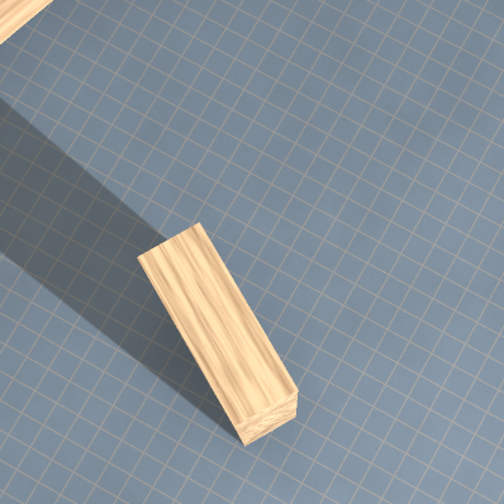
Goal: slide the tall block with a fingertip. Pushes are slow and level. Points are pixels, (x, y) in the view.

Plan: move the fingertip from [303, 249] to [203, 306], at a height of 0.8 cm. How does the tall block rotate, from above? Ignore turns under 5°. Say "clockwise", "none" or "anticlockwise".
anticlockwise
